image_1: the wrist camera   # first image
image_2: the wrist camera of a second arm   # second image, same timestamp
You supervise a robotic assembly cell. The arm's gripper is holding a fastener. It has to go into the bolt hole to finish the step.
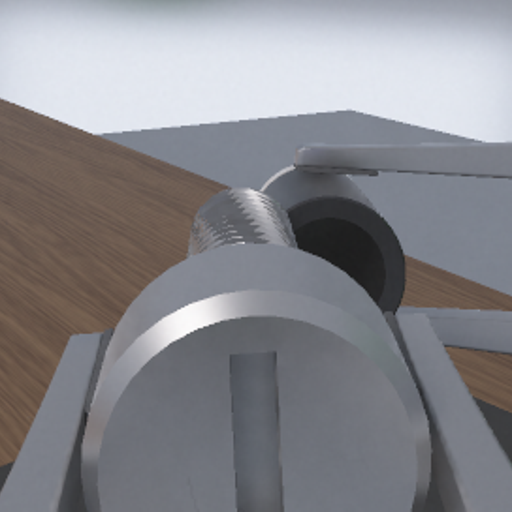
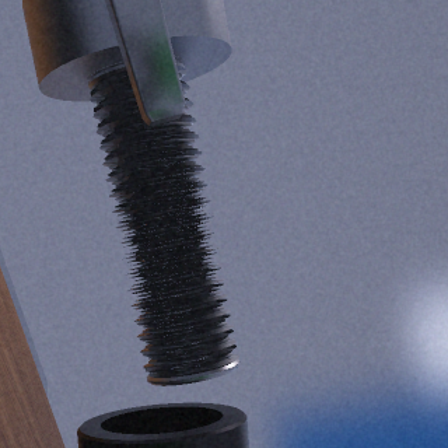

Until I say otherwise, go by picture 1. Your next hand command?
Tilt the fastener's back end 6° toward the top of the picture, pivoting on its leading end. Move the fastener 14.0 mm right and 6.7 mm toward the bottom of the picture. Then slide it straight in.
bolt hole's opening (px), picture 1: (330, 274)
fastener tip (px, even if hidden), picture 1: (240, 236)
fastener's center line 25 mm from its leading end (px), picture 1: (245, 300)
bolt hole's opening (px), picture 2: (161, 419)
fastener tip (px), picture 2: (193, 374)
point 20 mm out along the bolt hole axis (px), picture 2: (149, 278)
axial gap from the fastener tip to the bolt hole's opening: 3.9 mm
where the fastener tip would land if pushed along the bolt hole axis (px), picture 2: (195, 397)
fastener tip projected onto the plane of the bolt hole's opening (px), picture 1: (240, 230)
